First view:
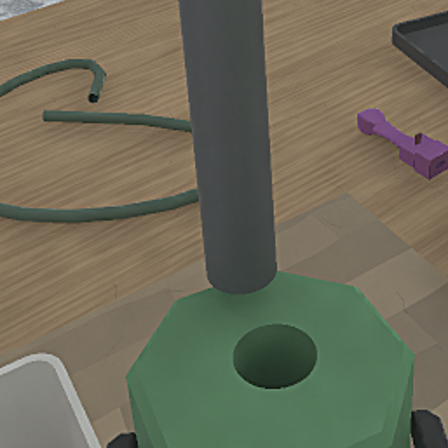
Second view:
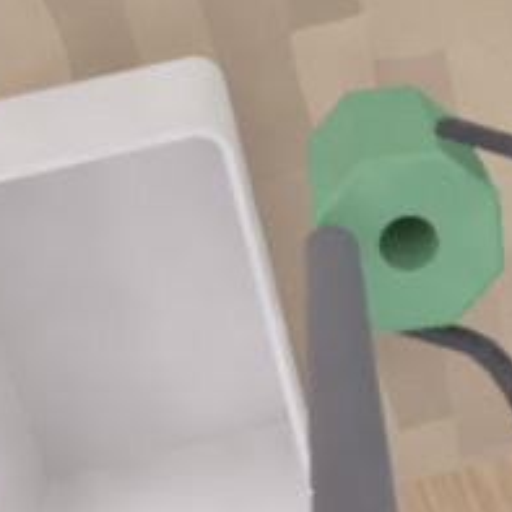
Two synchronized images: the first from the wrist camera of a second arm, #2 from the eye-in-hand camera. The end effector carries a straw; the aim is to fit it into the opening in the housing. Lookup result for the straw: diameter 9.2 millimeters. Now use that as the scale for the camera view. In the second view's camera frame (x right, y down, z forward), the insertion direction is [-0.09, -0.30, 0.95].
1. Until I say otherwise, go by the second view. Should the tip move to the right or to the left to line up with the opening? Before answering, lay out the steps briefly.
Tip at (330, 250), opening at (408, 243)
Gap along the axis ≈ 2.4 mm
Pushed straight in, it lands at (330, 244)
Its miss has a component of 77.5 px to the left
Scale that way ≈ 6.11 px/mm
Offset = 77.5 / 6.11 = 12.7 mm
=> right
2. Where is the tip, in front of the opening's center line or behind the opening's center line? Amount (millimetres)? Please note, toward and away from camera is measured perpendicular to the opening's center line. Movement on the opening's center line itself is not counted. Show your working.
The second view: tip at (330, 250), opening at (408, 243)
The first view: tip at (241, 270), opening at (275, 354)
Let g be the gap along the axis, d the offset away from the second view's camera, and s the offset to the right in the second view
s ≈ -12.7 mm
In the second view it looks -2.3 mm out along the axis: 0.4 g + 0.91 d + 0.08 s = -2.3
In the first view it looks 10.6 mm out along the axis: 0.7 g - 0.34 d - 0.63 s = 10.6
Solving: g = 2.5 mm, d = -2.5 mm
=> 2.5 mm in front
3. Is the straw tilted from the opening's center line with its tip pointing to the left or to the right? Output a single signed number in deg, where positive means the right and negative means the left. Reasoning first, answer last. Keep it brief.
Tip at (330, 250)
50 mm back along its center line: (345, 415)
If it were straight, that would be at (349, 414)
The difference has a component of 4.0 px to the left
At about 8.32 px/mm, that's 4.0 / 8.32 = 0.5 mm
Its tail end leans asin(0.5 / 50) = 1° that way, so its tip points to the right
=> 1
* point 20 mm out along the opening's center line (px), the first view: (267, 215)
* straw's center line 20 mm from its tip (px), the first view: (231, 137)
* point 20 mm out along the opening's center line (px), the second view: (423, 296)
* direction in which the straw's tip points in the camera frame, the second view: [-0.08, -0.30, 0.95]
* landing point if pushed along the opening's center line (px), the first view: (242, 284)
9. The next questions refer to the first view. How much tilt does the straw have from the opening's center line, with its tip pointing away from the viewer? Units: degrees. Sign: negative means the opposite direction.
-1
